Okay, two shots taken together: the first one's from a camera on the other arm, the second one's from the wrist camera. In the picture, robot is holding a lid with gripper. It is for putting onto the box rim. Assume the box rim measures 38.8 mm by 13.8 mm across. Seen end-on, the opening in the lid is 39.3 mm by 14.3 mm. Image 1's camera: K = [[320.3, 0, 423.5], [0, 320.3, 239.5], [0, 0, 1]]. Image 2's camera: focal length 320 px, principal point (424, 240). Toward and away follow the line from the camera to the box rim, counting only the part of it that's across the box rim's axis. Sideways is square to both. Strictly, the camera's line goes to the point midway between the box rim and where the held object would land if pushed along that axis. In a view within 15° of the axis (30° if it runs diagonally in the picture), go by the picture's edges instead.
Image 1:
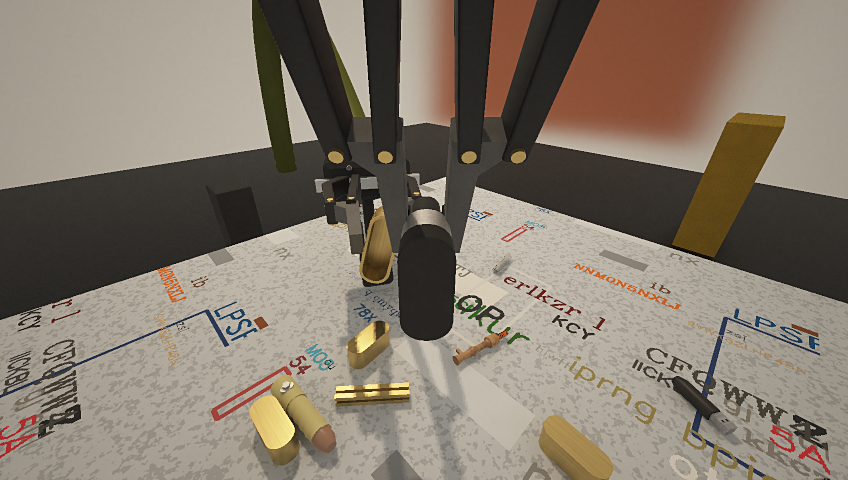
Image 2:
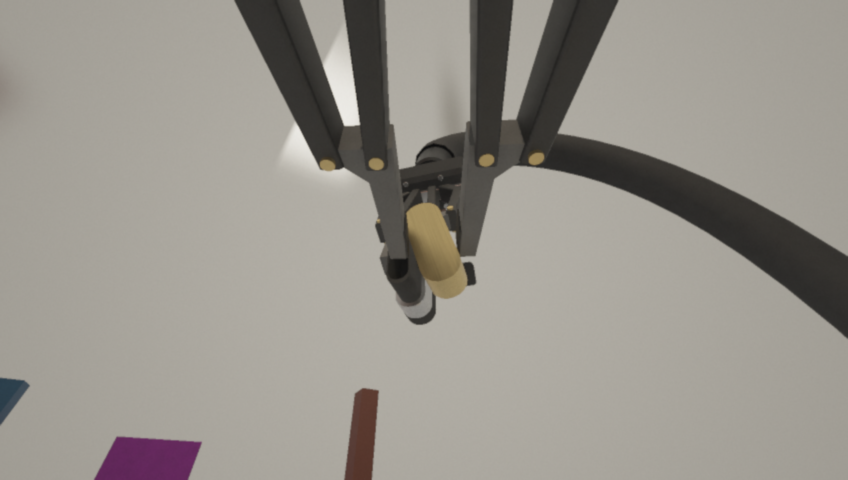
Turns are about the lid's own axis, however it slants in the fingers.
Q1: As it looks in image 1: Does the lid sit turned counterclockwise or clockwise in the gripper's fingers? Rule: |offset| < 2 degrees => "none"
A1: clockwise
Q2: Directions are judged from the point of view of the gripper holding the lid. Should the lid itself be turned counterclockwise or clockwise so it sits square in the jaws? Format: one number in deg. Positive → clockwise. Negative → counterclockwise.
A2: 16
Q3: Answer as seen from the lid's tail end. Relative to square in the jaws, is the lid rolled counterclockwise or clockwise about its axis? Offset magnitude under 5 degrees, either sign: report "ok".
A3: counterclockwise
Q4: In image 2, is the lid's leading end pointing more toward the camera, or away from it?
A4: away
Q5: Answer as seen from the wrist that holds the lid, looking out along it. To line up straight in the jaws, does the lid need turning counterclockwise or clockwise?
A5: clockwise
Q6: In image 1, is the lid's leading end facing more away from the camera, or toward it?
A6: toward
